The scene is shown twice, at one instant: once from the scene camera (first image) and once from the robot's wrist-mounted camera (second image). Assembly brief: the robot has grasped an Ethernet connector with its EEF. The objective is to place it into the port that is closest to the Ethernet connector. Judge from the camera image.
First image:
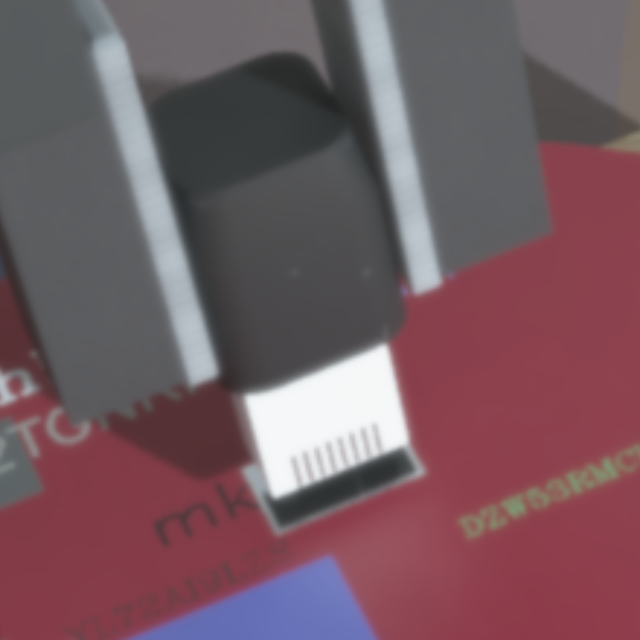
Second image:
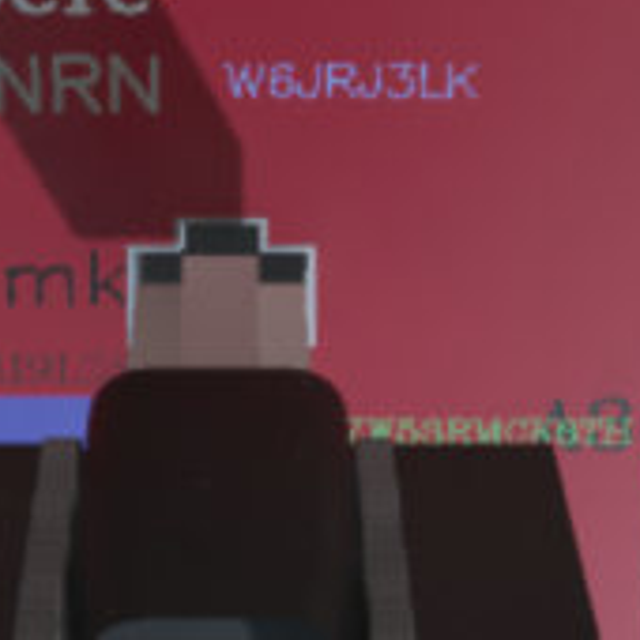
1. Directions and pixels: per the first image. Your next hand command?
It's lined up and straight, so guide it straight in.
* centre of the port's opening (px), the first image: (333, 471)
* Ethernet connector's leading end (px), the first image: (326, 444)
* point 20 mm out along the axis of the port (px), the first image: (289, 299)
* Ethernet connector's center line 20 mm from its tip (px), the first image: (282, 270)
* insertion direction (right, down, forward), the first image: [0.17, 0.70, 0.69]
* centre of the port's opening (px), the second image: (221, 296)
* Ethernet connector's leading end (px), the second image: (220, 324)
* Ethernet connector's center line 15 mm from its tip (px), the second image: (218, 463)
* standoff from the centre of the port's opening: 3 mm
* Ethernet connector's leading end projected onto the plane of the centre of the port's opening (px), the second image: (220, 297)
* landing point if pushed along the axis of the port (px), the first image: (333, 472)
